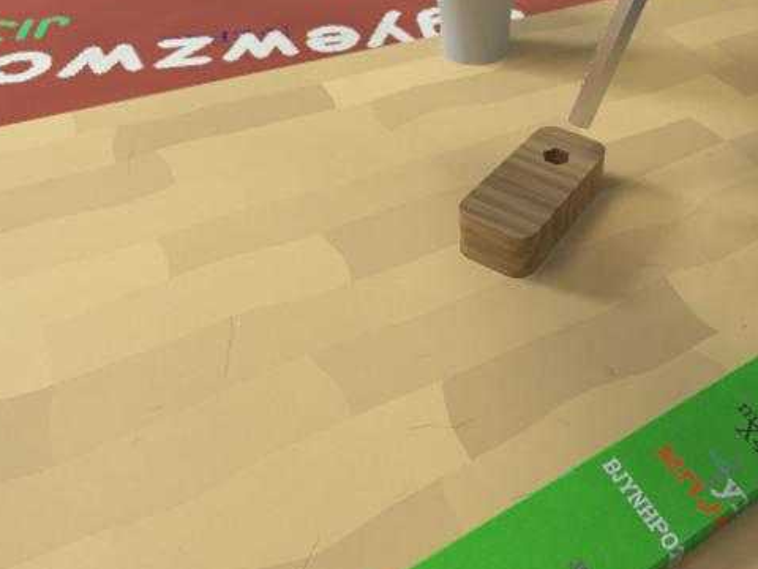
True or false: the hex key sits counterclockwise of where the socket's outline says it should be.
False.

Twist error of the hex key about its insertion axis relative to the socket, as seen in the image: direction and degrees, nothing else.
clockwise 11.7°

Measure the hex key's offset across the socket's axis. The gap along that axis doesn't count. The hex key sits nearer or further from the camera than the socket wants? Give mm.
Further, 1.8 mm.

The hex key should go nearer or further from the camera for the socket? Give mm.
Nearer, 1.8 mm.

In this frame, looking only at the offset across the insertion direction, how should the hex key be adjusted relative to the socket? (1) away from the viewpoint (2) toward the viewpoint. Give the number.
2

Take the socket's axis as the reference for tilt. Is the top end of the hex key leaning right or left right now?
Right

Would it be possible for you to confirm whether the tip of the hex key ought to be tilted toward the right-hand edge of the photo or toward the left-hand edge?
It ought to be tilted toward the right-hand edge.

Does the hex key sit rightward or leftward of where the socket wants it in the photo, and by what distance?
Rightward, 4.5 mm

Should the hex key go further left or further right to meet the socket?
left

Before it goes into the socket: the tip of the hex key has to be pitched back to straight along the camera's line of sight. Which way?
Away from the lens

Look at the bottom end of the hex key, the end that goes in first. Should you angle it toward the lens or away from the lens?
away

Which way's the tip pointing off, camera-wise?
Toward the camera.
